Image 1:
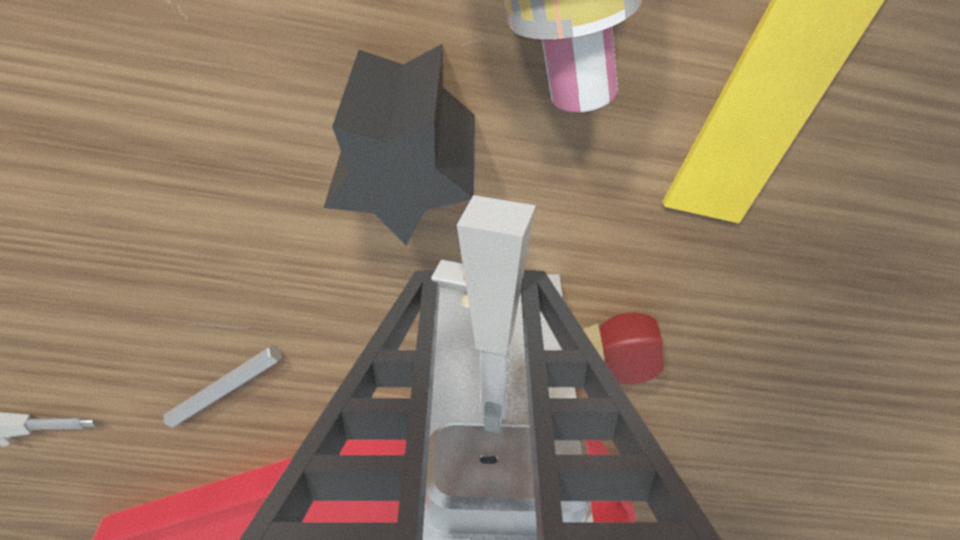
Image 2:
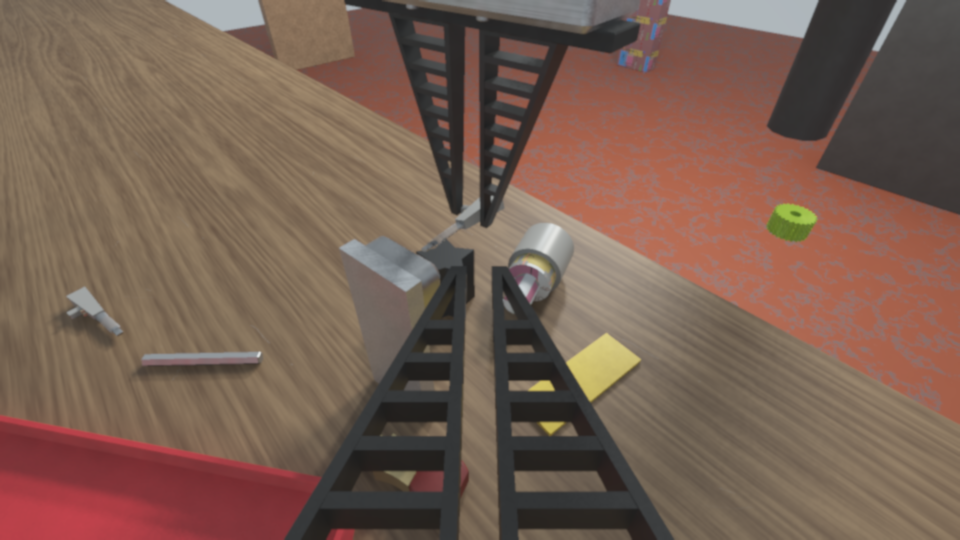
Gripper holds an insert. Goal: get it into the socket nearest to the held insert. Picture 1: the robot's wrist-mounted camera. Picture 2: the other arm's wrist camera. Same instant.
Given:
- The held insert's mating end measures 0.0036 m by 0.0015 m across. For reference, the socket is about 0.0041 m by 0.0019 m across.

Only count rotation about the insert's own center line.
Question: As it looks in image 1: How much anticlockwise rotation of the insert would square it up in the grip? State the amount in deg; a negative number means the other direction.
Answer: 17
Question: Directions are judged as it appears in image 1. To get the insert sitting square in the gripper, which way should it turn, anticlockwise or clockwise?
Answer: Anticlockwise
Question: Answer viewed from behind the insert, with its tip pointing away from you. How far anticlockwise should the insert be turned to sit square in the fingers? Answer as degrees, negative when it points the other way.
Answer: 17
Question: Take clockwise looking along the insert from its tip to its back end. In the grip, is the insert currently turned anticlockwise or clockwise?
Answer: Anticlockwise
